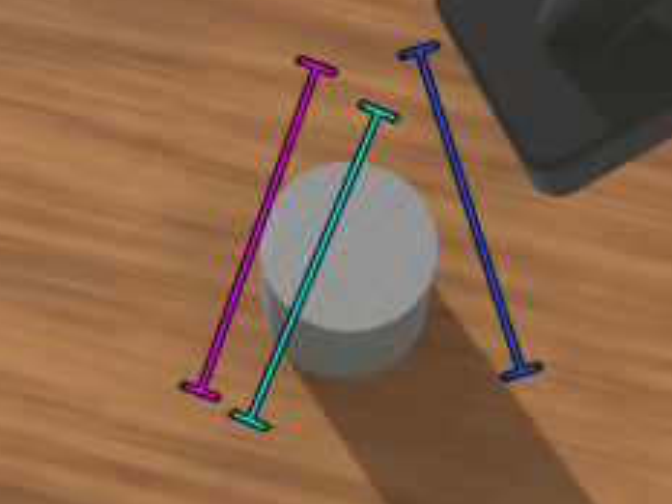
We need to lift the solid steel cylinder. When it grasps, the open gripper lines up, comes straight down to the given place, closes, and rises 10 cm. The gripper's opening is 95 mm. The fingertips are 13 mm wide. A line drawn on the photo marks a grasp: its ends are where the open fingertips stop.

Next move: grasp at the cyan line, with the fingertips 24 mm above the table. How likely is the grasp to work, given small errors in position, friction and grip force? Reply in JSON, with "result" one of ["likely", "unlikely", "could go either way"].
{"result": "likely"}
